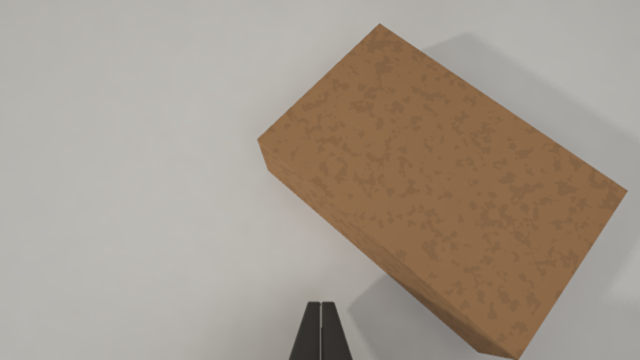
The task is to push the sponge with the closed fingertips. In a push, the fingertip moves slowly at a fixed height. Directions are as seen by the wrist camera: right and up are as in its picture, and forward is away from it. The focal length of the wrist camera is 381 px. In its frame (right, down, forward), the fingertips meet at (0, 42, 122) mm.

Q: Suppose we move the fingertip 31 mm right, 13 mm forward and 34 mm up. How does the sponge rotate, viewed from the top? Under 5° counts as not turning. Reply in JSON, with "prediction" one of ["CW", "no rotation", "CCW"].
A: {"prediction": "no rotation"}
